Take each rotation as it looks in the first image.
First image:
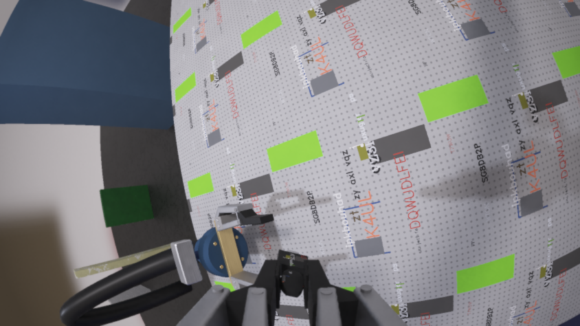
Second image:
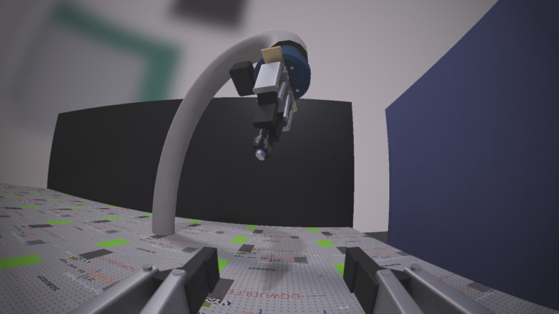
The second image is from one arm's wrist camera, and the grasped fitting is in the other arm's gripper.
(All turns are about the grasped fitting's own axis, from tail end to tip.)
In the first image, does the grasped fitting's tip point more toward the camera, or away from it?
Away
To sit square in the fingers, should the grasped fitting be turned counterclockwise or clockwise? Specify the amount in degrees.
15 deg counterclockwise
